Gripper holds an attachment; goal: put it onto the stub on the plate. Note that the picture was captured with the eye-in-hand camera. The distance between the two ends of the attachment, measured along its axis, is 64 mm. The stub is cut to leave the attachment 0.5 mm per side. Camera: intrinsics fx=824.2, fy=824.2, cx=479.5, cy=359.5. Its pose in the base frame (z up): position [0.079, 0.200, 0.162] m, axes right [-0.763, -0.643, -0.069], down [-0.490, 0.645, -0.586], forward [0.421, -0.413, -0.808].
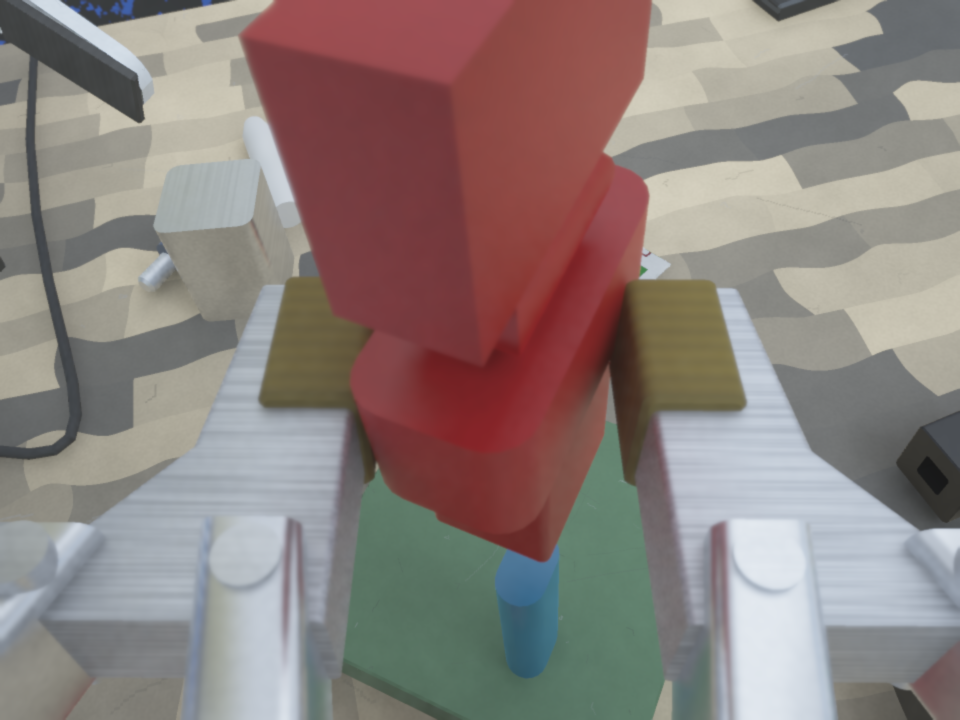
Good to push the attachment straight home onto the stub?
Yes. It's lined up and straight, so push it straight on.
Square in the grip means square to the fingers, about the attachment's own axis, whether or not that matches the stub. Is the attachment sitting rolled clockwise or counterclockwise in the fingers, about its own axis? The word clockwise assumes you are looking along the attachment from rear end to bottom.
Clockwise
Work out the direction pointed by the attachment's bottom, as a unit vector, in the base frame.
[0.00, 0.00, -1.00]
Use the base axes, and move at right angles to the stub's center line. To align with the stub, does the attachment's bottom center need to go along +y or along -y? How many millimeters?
0.0 mm
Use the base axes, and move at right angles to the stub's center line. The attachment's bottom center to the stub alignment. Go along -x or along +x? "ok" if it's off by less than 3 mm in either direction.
ok
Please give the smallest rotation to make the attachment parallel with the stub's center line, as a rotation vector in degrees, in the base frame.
[0, 0, 0]
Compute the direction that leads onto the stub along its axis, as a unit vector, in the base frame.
[0.00, 0.00, -1.00]
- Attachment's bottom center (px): x=521, y=473
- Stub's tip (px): x=527, y=566
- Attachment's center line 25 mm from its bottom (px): x=514, y=343
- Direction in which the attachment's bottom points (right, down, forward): [0.07, 0.58, 0.81]
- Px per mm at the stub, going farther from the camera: 6.7
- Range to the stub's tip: 12.1 cm
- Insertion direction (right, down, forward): [0.07, 0.59, 0.81]
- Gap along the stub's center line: 27.8 mm
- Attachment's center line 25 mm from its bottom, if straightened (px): x=514, y=342
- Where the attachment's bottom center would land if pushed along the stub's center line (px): x=527, y=566
